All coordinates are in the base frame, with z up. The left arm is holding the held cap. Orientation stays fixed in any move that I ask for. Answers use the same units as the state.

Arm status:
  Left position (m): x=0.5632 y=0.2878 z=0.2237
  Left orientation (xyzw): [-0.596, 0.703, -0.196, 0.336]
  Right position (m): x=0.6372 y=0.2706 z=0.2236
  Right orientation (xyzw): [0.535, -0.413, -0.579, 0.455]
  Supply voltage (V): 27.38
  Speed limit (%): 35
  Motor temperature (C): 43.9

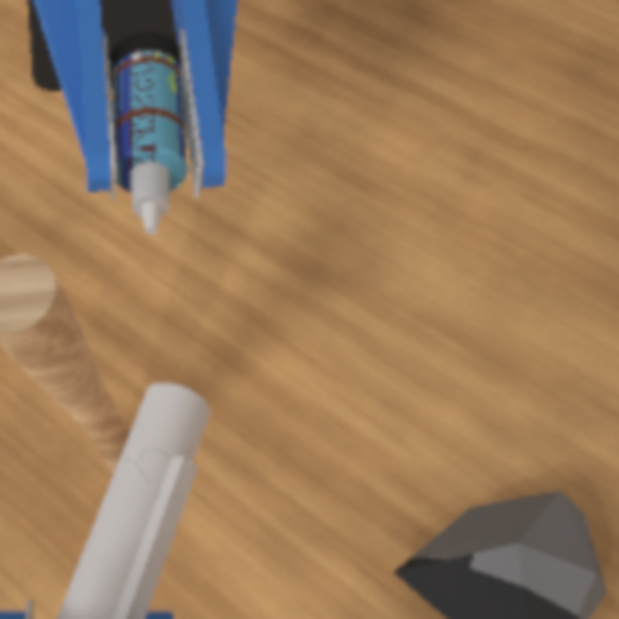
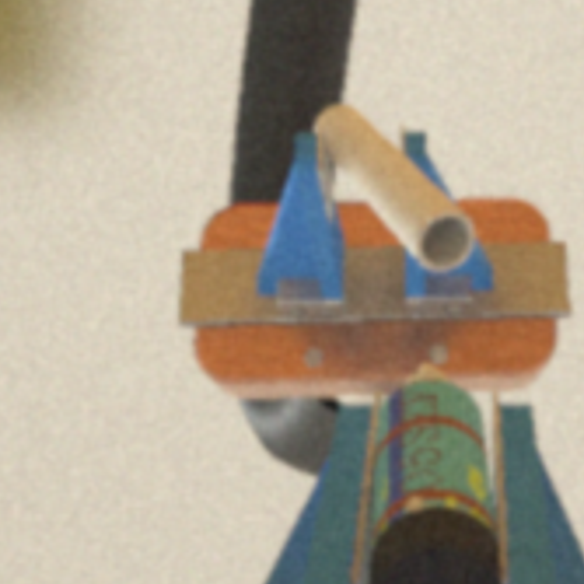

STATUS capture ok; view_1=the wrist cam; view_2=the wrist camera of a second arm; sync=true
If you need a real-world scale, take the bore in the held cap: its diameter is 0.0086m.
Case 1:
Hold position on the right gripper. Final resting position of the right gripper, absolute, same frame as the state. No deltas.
x=0.6372 y=0.2706 z=0.2236
